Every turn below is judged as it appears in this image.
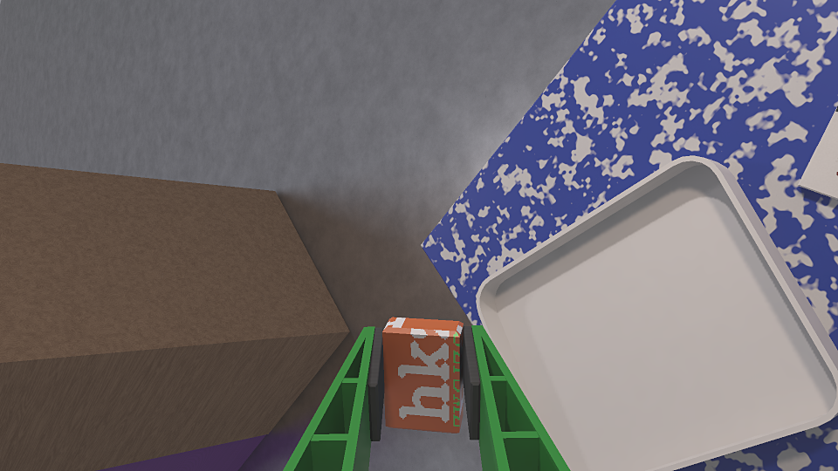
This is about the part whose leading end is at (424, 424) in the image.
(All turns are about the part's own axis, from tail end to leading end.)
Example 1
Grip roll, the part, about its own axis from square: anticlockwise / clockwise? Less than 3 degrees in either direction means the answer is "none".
clockwise
